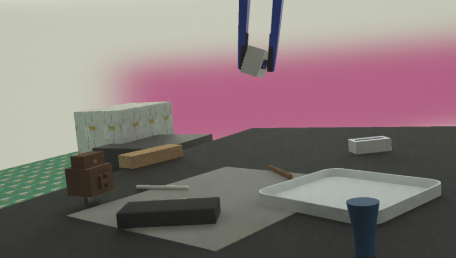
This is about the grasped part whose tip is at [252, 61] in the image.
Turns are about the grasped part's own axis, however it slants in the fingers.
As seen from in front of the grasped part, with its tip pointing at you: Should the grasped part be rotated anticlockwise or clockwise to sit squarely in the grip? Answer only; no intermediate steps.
anticlockwise

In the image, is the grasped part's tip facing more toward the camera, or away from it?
toward
